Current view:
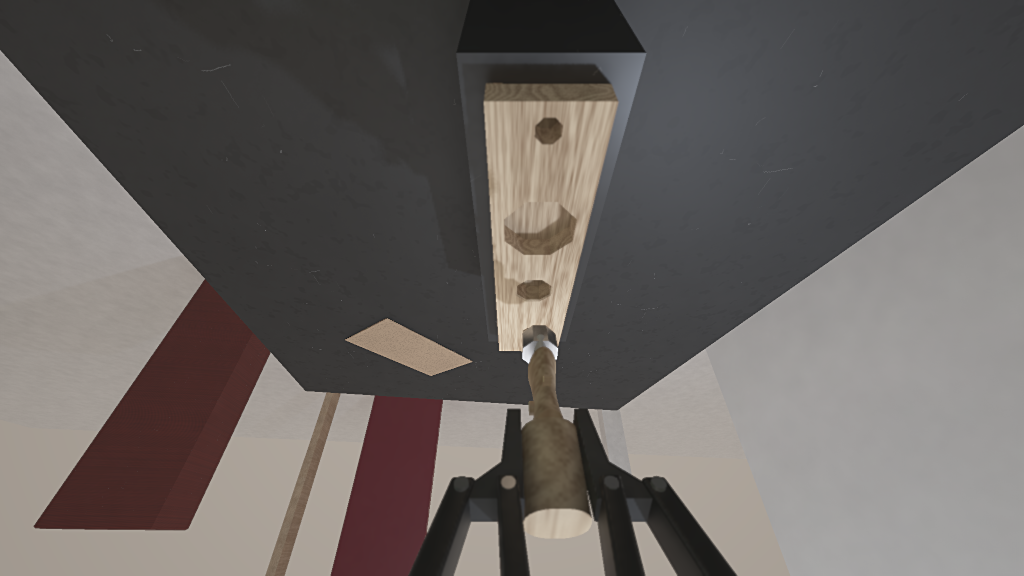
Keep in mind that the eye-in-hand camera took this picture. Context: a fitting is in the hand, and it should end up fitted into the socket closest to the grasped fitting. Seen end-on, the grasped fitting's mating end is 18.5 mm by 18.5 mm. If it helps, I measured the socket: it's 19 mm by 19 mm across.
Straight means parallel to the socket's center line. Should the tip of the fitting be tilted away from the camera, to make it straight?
No
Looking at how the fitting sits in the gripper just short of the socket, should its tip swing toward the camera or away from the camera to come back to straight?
Its tip should swing 19.0° toward the camera.
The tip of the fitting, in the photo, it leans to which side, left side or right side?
left
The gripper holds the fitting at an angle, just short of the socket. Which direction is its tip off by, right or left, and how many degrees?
Left, 1.9 degrees
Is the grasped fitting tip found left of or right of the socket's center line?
right
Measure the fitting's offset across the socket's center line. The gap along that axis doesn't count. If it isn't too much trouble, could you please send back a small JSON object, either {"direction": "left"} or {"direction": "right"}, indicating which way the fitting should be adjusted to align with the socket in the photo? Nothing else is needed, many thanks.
{"direction": "left"}
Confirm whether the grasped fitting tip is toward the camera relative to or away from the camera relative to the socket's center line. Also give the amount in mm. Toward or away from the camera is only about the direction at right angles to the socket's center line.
14 mm away
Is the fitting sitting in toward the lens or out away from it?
out
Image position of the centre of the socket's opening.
(533,291)
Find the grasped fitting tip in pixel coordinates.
(538,335)
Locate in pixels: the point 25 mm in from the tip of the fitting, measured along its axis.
(541,369)
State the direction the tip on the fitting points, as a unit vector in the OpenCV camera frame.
[0.00, -0.57, 0.82]
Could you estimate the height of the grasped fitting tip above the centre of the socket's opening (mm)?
21
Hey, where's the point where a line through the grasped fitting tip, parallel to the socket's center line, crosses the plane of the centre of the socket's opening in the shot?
(536,304)
